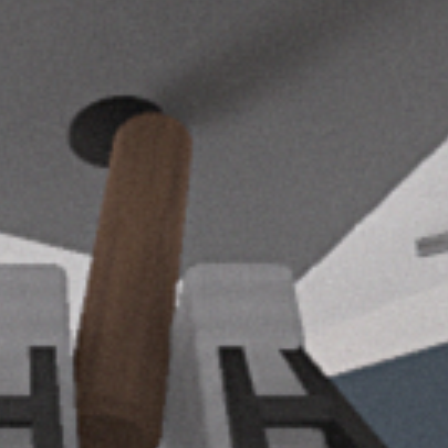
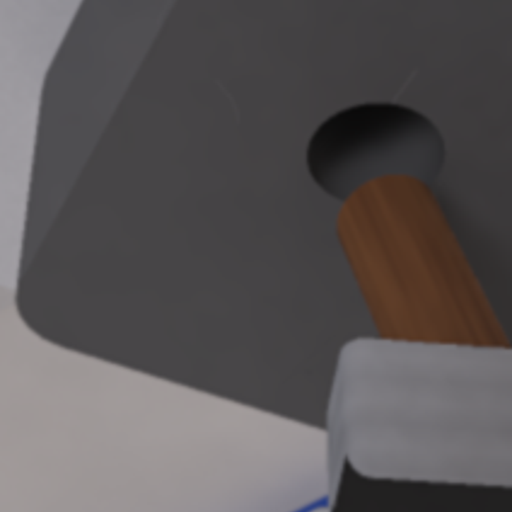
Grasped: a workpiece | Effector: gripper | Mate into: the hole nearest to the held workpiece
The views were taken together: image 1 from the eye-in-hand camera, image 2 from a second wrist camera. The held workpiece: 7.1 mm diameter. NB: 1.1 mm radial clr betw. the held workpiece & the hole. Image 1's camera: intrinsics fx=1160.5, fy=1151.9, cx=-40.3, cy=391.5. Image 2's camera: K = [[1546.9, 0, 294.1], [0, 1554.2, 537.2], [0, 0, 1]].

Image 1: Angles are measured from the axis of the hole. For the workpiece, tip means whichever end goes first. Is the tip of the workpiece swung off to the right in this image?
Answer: Yes.
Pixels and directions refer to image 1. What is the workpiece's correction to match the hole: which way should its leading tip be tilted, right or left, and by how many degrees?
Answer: Left, 9 degrees
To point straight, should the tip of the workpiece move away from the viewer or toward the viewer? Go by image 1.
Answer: toward
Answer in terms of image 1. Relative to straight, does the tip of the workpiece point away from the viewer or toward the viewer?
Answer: away
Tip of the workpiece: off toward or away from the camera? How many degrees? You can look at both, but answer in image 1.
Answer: Away, 15°
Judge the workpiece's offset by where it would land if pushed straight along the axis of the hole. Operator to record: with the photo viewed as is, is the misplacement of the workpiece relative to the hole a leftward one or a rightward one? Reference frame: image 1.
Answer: Rightward
